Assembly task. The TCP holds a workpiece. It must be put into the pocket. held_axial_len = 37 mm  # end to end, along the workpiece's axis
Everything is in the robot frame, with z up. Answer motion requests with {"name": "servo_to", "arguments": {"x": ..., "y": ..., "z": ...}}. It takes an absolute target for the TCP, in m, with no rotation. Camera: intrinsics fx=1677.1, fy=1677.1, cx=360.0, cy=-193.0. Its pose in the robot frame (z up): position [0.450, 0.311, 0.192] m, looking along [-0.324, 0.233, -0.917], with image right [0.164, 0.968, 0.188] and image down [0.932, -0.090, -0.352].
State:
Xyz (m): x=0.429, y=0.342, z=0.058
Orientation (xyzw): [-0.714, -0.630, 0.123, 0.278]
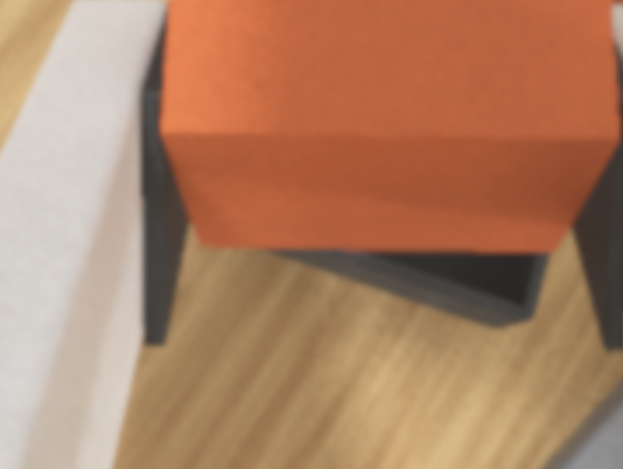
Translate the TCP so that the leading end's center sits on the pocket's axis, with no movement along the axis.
{"name": "servo_to", "arguments": {"x": 0.428, "y": 0.351, "z": 0.058}}
